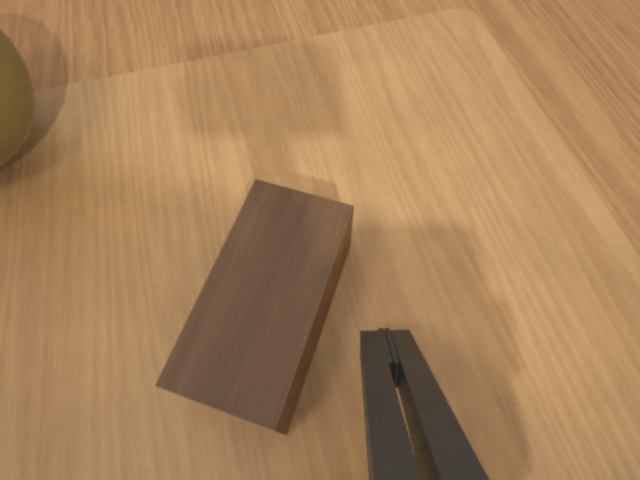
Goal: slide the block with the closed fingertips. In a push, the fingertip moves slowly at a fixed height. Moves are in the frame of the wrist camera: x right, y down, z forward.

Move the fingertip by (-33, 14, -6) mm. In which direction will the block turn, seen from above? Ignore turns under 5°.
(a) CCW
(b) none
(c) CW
c

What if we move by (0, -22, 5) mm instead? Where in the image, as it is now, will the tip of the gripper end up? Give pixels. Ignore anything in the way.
(381, 266)

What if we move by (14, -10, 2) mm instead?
(425, 305)

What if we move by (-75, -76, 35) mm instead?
(181, 127)
